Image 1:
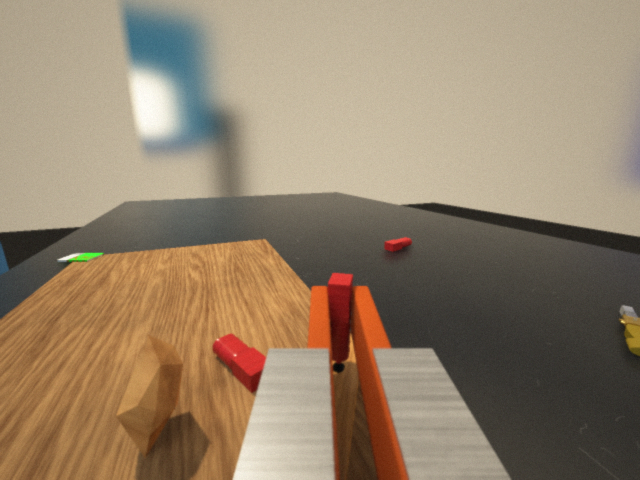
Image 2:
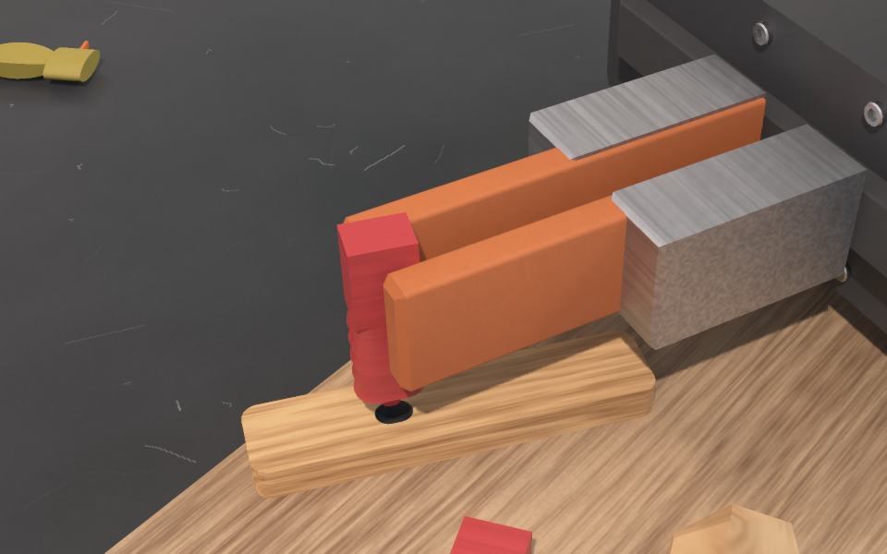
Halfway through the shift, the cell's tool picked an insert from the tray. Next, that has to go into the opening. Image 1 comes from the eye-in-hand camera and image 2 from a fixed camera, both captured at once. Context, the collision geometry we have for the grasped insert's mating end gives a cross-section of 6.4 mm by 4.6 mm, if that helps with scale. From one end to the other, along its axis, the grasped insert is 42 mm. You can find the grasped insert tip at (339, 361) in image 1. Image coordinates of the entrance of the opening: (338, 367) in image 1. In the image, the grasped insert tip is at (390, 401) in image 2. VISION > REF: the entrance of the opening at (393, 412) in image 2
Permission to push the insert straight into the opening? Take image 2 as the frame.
Yes. It's lined up and straight, so slide it straight in.

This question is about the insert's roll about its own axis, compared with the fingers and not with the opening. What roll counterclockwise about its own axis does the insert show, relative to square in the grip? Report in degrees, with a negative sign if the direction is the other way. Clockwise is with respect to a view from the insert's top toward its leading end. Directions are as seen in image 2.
-12

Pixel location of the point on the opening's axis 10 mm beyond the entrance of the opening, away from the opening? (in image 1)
(338, 348)

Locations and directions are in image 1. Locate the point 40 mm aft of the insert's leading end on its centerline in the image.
(340, 283)

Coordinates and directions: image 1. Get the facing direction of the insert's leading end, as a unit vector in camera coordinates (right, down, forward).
[0.00, 0.97, 0.26]

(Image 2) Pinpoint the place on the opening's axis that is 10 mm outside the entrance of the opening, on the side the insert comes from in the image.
(391, 376)

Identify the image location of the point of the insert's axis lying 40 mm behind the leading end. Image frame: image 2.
(377, 242)

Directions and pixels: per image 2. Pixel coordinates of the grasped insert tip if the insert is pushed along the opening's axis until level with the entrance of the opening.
(391, 411)

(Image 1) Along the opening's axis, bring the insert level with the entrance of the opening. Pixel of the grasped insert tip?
(338, 366)
